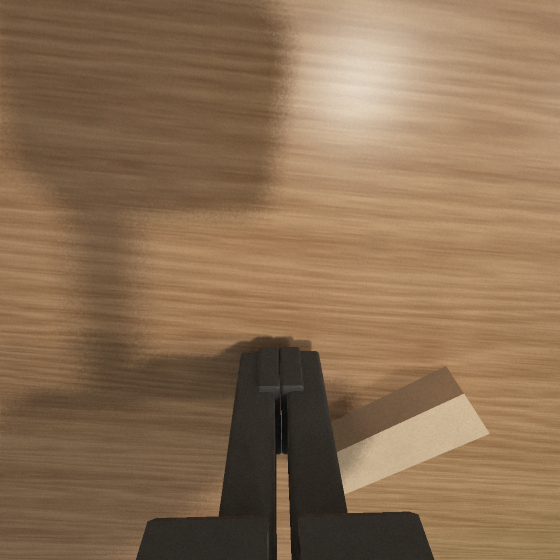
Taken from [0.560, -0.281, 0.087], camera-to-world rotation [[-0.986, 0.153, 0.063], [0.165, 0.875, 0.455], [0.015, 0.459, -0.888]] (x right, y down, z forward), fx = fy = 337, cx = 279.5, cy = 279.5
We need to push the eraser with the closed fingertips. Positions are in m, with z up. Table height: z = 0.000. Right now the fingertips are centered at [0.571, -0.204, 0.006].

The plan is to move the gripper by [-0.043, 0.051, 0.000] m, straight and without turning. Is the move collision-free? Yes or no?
No
